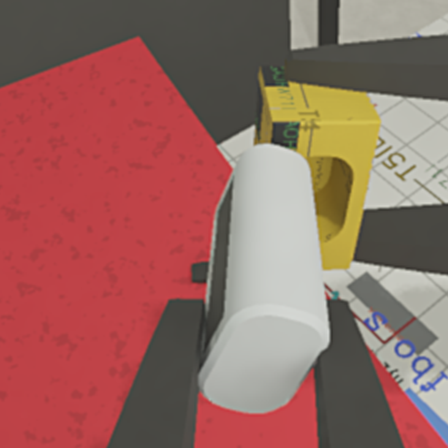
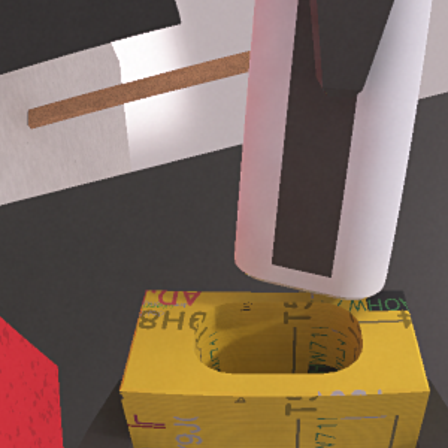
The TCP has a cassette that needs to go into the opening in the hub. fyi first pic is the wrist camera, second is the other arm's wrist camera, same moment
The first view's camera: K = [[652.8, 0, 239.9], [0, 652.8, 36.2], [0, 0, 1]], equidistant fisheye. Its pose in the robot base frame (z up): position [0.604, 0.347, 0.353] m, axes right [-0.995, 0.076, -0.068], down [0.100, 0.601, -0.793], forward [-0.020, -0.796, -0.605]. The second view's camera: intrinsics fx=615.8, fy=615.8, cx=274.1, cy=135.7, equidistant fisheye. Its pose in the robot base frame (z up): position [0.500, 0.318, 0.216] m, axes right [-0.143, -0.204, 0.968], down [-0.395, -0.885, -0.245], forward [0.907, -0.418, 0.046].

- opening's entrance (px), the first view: (314, 202)
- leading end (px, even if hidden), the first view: (261, 193)
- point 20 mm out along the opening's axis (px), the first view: (328, 253)
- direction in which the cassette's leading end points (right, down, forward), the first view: [0.03, -0.34, 0.94]
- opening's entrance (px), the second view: (278, 336)
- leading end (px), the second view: (310, 270)
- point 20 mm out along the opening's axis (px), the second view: (278, 249)
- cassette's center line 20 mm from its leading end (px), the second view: (322, 179)
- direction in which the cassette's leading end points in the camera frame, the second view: [-0.09, 0.95, 0.31]
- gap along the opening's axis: 4 mm
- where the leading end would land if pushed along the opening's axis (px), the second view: (309, 285)
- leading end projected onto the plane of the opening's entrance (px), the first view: (260, 184)
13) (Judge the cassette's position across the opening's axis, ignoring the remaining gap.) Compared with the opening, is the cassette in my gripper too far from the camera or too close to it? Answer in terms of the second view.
It's too far from the camera.
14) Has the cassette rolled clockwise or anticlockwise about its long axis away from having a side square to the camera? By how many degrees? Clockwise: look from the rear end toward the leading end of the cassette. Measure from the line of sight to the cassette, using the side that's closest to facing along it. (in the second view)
clockwise, 10 degrees
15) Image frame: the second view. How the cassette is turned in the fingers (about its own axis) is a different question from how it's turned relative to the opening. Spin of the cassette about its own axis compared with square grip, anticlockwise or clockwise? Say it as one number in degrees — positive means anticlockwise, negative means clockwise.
-21
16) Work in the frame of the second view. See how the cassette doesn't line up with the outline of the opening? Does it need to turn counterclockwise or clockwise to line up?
counterclockwise
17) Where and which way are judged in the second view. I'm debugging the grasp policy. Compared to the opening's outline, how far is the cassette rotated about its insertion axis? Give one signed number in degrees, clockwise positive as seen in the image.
17°
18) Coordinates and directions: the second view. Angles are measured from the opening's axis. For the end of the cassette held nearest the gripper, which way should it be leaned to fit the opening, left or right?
left
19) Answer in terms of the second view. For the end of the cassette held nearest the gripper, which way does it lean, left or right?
right
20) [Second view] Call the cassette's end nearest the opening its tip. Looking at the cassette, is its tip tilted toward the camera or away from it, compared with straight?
toward
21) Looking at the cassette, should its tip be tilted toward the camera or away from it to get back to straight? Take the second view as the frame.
away
